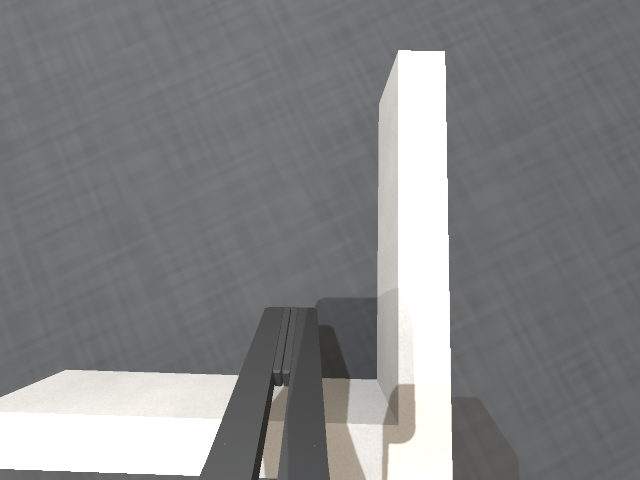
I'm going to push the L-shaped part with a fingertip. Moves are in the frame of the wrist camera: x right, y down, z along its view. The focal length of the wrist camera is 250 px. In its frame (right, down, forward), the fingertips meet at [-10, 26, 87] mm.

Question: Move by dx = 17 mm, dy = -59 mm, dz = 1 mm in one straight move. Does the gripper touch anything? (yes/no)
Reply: no

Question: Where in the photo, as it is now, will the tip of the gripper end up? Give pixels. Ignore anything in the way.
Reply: [339, 145]

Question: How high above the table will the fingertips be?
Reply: 19 mm
